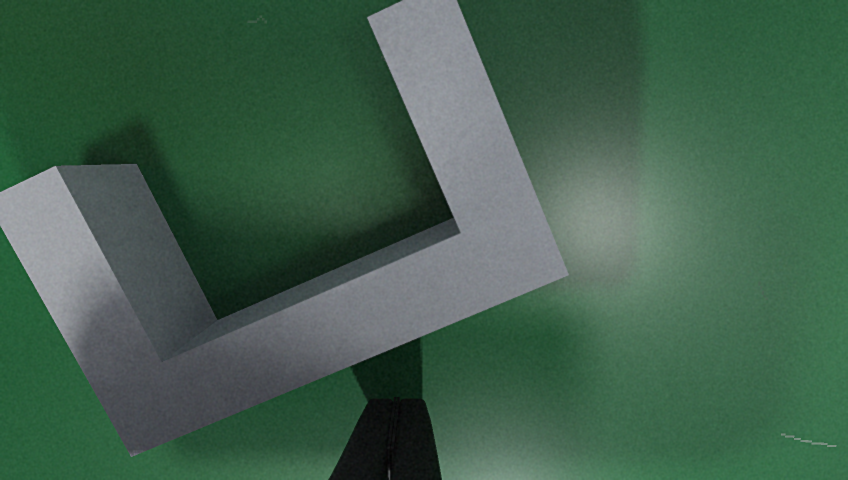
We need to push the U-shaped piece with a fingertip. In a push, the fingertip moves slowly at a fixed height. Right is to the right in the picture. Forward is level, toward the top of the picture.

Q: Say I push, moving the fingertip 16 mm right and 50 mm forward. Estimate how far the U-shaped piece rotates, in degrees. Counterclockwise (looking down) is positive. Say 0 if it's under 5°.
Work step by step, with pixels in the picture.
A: The push goes from [397, 414] to [463, 219].
In the picture, it goes mostly up.
The center of mass is at [310, 259]. Projected to the push's height, it's at [319, 251].
The push's line passes right of the center of mass.
Pushing up, right of the center of mass, turns it counterclockwise.
Answer: 19

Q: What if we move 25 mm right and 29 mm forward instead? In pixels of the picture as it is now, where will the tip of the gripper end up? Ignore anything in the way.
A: [498, 305]
